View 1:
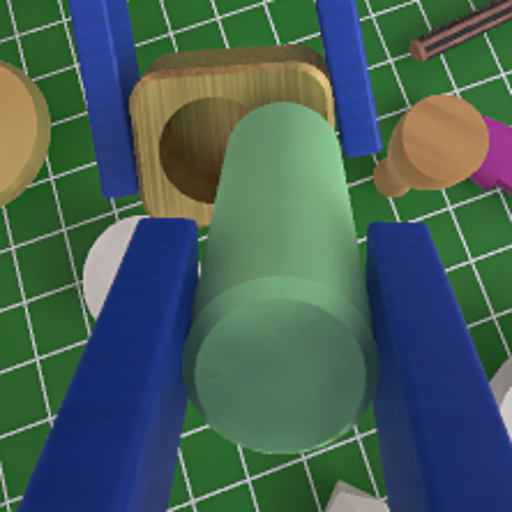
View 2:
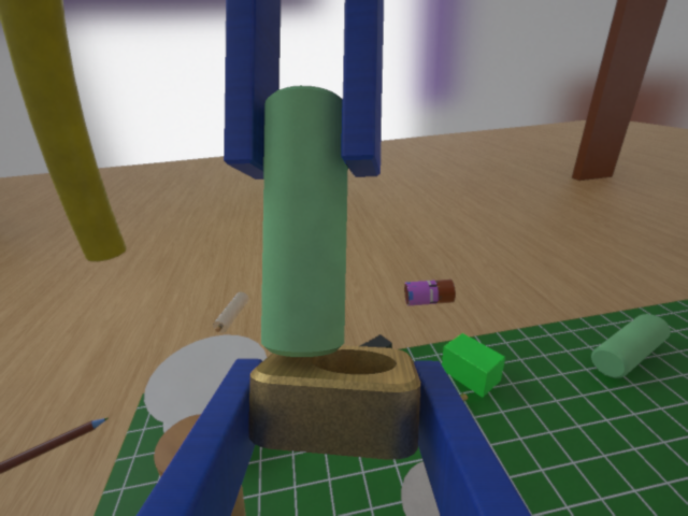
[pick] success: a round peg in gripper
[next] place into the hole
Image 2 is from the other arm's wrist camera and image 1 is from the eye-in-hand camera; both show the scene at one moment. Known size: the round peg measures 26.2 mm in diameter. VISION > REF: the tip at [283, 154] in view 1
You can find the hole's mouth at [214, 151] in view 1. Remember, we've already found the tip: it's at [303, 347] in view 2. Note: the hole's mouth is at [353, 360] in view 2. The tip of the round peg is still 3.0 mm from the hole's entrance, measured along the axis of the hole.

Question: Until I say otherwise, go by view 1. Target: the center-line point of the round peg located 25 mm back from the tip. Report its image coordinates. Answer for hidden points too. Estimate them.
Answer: [282, 201]

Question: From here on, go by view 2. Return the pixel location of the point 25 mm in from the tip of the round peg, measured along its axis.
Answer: [304, 268]

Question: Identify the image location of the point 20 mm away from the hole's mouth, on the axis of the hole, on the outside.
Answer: [355, 296]

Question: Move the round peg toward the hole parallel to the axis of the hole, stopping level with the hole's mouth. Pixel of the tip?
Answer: [302, 356]

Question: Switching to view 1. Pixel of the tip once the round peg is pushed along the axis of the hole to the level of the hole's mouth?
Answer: [283, 149]

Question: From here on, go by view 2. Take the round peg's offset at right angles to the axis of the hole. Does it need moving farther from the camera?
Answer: No.

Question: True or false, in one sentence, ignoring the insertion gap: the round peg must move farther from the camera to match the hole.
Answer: False, it must not move farther from the camera.

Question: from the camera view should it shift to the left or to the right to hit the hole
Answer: to the right

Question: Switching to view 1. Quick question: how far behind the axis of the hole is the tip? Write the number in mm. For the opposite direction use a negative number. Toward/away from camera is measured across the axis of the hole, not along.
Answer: -3.3

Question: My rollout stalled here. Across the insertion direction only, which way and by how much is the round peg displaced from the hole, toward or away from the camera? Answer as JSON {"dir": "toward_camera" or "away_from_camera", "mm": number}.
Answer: {"dir": "toward_camera", "mm": 3.3}
